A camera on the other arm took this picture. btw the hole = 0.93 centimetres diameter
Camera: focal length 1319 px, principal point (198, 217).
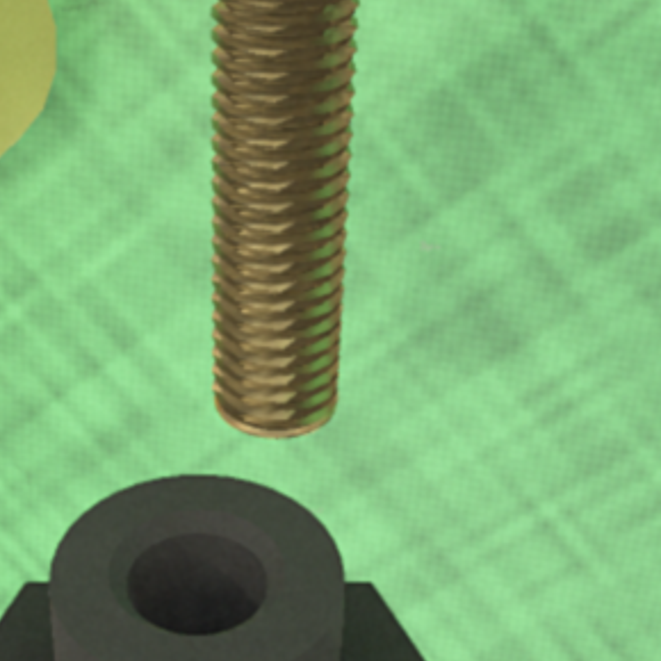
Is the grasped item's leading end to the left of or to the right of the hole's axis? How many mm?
Right, 5 mm

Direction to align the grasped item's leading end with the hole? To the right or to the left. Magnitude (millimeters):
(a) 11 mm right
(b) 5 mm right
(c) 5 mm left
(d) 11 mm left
c

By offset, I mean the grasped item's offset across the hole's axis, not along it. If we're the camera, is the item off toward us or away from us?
away from us

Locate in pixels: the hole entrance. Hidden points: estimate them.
(196, 569)

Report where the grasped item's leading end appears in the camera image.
(275, 402)

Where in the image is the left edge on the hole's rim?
(125, 568)

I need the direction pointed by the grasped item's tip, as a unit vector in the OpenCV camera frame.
[0.01, 0.88, 0.48]

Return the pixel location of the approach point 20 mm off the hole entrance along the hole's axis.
(193, 309)

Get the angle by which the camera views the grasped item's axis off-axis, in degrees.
53°

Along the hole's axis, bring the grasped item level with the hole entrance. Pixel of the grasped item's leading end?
(271, 541)

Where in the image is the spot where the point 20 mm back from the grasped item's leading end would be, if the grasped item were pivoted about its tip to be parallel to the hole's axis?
(282, 108)
